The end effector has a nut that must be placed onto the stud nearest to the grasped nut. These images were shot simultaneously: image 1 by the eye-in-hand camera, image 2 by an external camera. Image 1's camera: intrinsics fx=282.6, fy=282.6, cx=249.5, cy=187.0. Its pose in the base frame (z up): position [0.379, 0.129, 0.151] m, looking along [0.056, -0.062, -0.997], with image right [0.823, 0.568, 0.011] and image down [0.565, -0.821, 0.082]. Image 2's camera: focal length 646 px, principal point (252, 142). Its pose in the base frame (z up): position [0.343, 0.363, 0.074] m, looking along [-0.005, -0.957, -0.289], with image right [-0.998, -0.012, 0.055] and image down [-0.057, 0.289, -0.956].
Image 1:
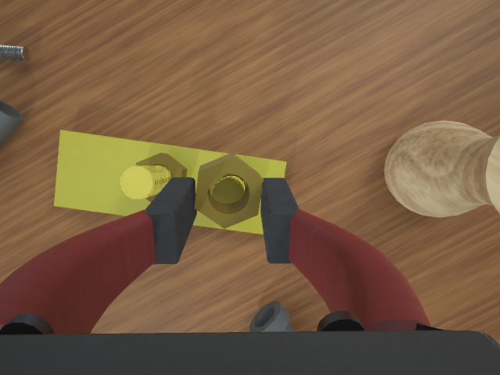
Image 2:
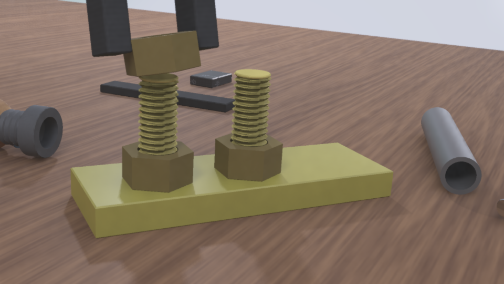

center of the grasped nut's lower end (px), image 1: (227, 185)
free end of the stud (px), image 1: (227, 195)
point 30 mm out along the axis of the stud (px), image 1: (221, 205)
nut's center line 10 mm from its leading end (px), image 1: (228, 191)
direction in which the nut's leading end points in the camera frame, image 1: [-0.11, -0.25, 0.96]
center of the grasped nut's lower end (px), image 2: (163, 70)
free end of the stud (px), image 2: (158, 75)
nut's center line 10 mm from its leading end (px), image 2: (159, 44)
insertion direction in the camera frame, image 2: [-0.06, 0.96, 0.29]
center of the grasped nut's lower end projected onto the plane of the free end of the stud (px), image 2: (163, 78)
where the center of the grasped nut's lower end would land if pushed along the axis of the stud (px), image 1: (228, 185)
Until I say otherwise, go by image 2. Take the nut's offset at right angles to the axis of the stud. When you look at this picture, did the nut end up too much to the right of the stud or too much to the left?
right
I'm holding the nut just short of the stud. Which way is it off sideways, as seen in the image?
Right.
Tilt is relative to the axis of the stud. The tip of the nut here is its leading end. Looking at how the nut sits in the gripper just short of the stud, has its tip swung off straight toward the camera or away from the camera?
Its tip has swung 6.3° toward the camera.
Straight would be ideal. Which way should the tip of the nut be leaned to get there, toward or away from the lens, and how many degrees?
Away from the lens, 6.3°
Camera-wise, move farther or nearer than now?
Farther
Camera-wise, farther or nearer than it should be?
Nearer
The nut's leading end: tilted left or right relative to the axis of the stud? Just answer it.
right
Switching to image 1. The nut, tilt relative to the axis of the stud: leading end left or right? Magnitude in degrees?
left, 5.9°
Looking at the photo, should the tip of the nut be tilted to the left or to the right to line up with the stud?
To the right.
